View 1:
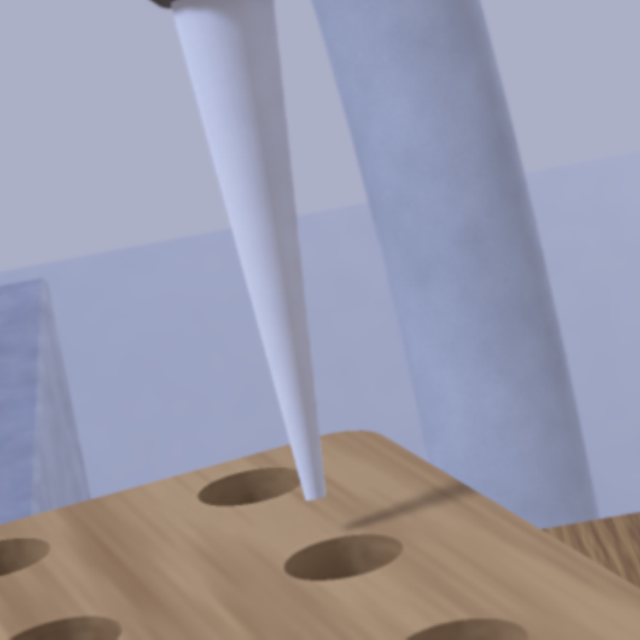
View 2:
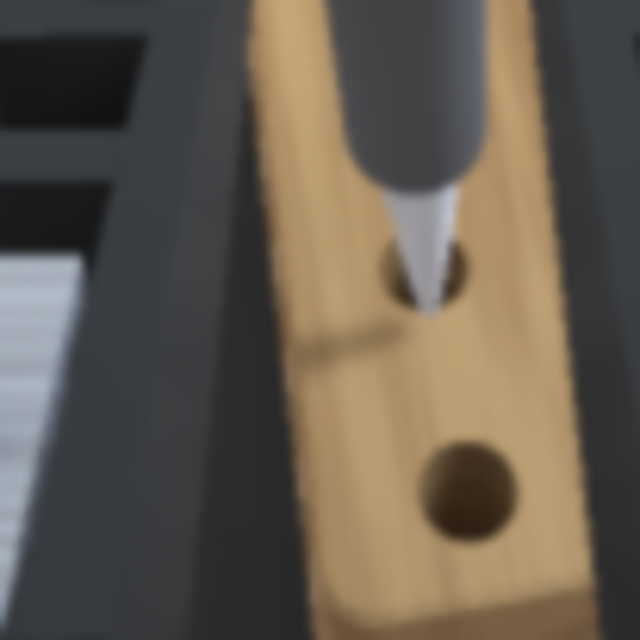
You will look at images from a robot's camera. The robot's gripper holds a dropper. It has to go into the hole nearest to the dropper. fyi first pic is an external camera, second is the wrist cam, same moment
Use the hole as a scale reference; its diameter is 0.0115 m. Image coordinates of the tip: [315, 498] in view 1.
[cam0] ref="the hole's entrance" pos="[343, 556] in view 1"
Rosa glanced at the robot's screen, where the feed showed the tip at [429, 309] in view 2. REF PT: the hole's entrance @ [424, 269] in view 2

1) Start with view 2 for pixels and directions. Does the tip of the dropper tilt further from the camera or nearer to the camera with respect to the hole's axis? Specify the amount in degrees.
13° further

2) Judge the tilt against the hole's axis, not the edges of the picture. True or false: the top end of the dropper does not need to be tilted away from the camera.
False
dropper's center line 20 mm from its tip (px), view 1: [278, 297]

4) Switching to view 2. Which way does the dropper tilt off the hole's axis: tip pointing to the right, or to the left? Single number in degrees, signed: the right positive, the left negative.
+1

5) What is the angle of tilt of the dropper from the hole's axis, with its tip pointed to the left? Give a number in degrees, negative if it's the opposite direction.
-1
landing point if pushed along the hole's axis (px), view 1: [322, 533]

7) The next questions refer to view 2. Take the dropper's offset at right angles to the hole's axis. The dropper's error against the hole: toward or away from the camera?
Toward

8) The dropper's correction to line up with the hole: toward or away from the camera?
Away
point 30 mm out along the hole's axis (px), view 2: [421, 115]
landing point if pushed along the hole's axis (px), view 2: [429, 327]
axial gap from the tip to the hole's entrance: 4 mm
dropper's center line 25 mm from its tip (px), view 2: [423, 228]
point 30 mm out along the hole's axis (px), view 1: [289, 252]
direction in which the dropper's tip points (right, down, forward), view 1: [0.18, 0.98, -0.01]

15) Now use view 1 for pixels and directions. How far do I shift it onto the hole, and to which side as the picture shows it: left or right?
2 mm to the right

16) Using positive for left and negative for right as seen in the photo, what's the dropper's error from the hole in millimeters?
+2 mm
